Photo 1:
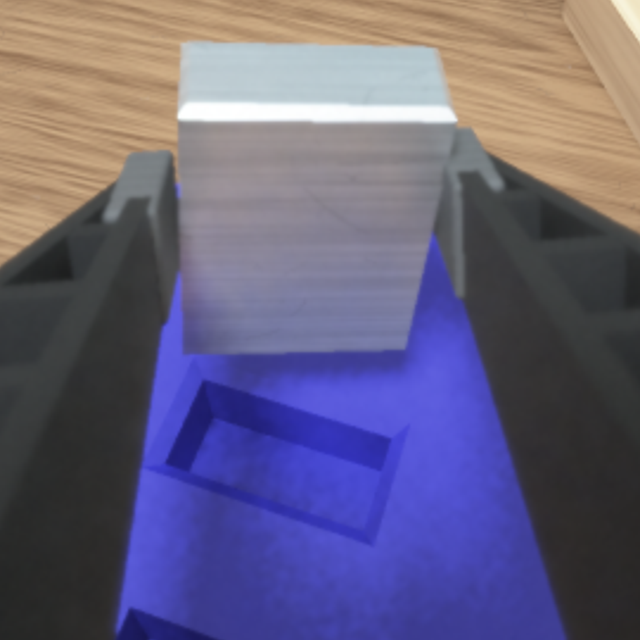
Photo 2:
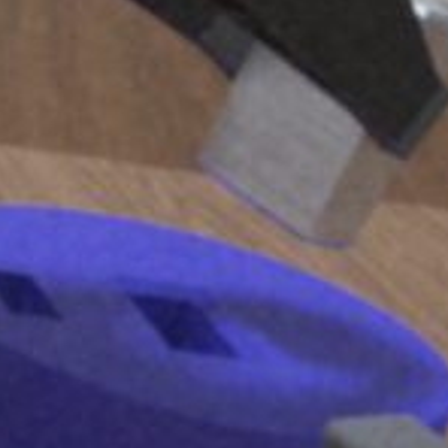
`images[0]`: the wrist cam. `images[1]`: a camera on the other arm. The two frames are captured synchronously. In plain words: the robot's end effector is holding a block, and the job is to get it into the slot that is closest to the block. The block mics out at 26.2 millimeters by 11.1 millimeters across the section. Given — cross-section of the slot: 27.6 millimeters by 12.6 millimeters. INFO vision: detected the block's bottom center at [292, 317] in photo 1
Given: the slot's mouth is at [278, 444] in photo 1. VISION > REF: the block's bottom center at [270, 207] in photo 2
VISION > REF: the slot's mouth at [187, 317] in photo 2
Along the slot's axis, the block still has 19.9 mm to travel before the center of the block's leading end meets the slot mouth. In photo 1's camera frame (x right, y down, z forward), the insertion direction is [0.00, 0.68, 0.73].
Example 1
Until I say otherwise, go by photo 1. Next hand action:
Swing the block's rear end 7° left and 6° towards the camera, pivoting on its bottom. Twist it 23° clockwise, as seen from its rear end. Shift the block 4 mm left and 7 mm towards the camera. Then push it straight in.
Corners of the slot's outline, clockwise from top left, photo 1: [201, 372], [392, 431], [363, 525], [161, 457]
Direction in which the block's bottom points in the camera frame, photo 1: [-0.11, 0.76, 0.64]
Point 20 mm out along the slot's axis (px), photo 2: [224, 199]
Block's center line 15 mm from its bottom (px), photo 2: [315, 121]
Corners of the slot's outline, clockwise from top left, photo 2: [124, 279], [195, 290], [255, 357], [178, 346]
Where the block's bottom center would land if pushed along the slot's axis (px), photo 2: [233, 324]
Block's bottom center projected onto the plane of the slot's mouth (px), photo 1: [299, 392]
